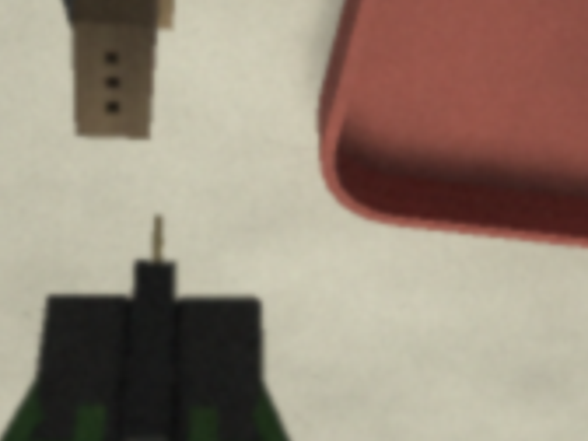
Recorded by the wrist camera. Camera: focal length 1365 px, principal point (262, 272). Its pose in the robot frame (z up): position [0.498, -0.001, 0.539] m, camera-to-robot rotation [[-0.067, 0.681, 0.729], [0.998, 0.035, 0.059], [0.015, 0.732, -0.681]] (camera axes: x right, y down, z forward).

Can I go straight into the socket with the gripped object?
No. Shift the gripped object 7 mm left and 11 mm toward the camera. Then guide it straight in.
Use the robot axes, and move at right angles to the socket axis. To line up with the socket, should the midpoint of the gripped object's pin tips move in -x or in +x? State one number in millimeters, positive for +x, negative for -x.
-12
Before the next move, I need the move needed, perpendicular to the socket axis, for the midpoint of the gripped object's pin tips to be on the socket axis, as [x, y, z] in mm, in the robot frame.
[-11.5, -6.2, -0.9]
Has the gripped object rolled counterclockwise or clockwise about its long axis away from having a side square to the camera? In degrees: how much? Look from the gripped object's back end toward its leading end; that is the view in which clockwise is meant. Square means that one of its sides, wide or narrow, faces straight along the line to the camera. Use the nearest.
Counterclockwise, 3°
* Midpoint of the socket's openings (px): (112, 83)
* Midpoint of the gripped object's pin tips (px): (159, 242)
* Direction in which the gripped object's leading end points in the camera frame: [-0.02, -0.68, 0.74]
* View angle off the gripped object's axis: 41°
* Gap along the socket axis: 15 mm
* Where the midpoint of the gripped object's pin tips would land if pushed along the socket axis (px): (163, 163)
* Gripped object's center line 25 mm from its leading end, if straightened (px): (150, 404)
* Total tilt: 0°
